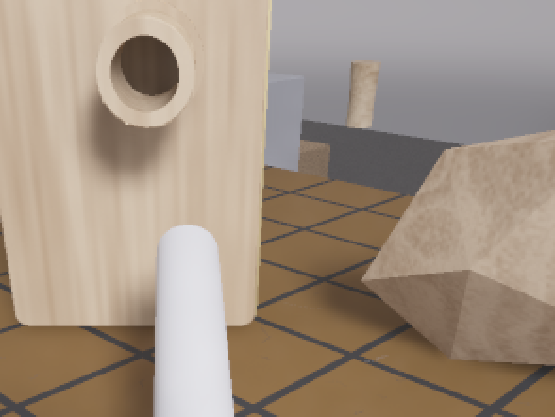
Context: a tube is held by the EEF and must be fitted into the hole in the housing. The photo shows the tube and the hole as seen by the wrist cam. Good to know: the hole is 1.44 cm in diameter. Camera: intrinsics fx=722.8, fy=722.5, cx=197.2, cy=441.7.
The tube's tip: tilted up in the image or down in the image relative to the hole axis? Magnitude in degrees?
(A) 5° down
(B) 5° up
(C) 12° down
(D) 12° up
D
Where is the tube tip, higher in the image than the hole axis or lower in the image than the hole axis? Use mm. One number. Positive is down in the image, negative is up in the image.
34
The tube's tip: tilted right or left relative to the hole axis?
left
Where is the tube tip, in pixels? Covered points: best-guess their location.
(187, 252)
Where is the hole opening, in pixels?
(145, 74)
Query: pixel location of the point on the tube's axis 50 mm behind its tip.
(193, 408)
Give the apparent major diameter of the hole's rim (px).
78 px
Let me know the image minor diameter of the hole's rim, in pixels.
69 px
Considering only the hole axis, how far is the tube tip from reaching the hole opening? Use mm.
Can't tell exactly from nearly end-on: roughly 0 to 17 mm. A look from the side would help.
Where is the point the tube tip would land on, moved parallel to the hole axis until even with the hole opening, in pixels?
(187, 235)
